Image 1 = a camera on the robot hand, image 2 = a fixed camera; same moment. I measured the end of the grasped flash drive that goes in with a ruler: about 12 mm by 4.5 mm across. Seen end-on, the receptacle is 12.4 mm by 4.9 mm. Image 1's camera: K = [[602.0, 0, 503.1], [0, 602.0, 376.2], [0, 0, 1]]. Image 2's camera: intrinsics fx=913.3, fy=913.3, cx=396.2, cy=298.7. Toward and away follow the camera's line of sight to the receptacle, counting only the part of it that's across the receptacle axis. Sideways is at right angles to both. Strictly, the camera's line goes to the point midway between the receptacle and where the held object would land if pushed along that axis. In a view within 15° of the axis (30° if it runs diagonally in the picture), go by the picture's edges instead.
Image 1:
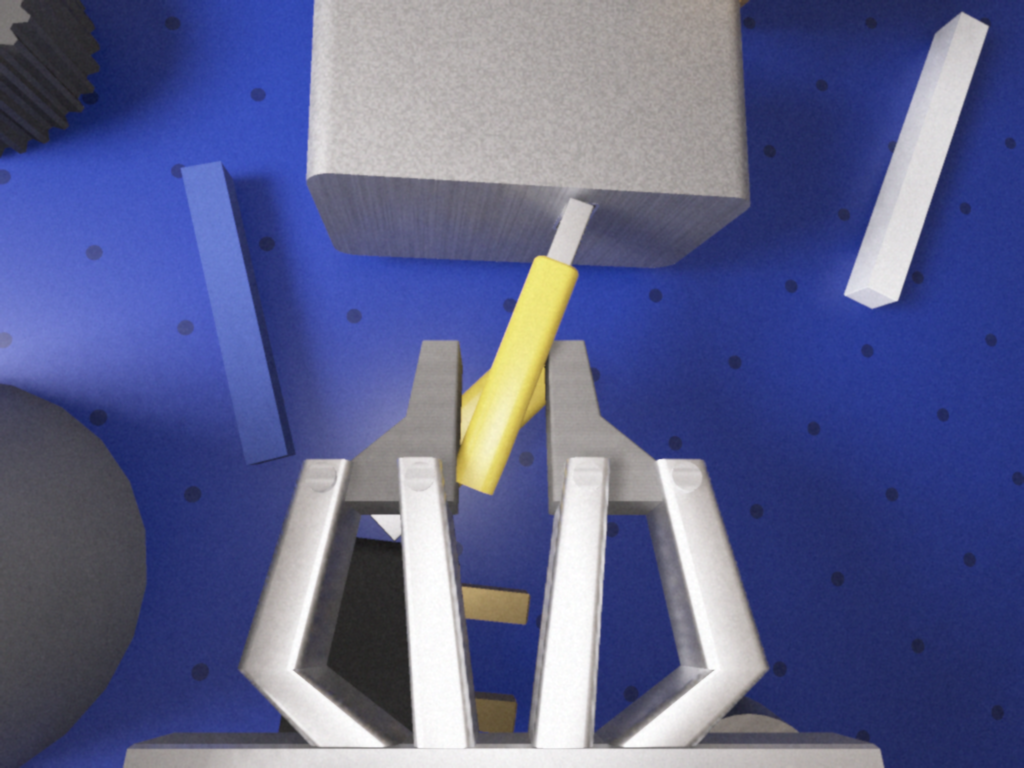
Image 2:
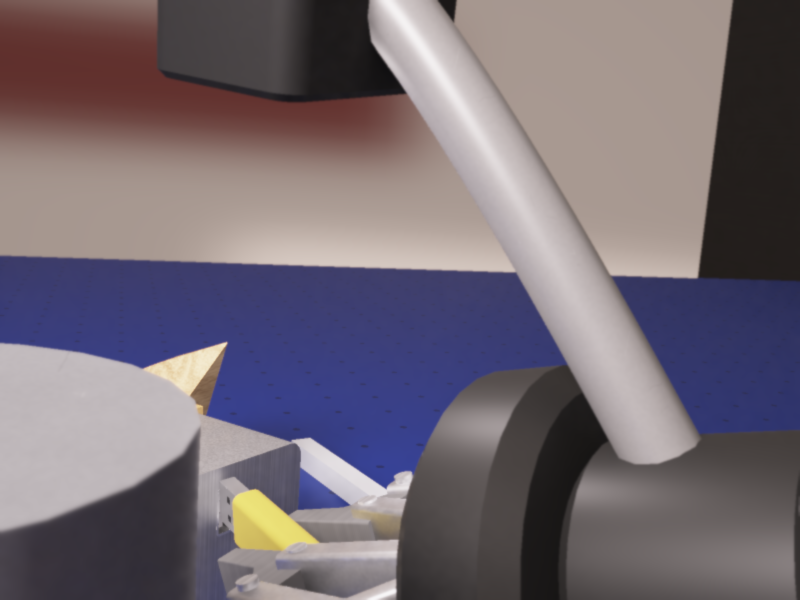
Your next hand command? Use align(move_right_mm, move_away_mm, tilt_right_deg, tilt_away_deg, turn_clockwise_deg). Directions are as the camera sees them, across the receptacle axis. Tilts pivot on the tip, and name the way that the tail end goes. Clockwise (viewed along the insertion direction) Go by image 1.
align(-0.6, 3.5, 21, 3, 8)
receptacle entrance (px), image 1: [574, 217]
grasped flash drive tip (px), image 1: [578, 214]
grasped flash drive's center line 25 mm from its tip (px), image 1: [529, 338]
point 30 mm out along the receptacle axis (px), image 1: [577, 373]
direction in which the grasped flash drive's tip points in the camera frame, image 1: [0.36, -0.92, 0.13]
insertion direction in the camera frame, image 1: [0.00, -0.99, 0.13]
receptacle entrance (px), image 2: [225, 510]
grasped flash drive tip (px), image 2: [228, 498]
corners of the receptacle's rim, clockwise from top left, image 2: [220, 490], [233, 485], [231, 529], [218, 534]
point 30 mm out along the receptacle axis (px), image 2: [311, 543]
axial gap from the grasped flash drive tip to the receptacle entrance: 0.9 mm
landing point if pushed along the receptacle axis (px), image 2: [225, 497]
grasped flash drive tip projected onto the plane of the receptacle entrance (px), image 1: [578, 209]
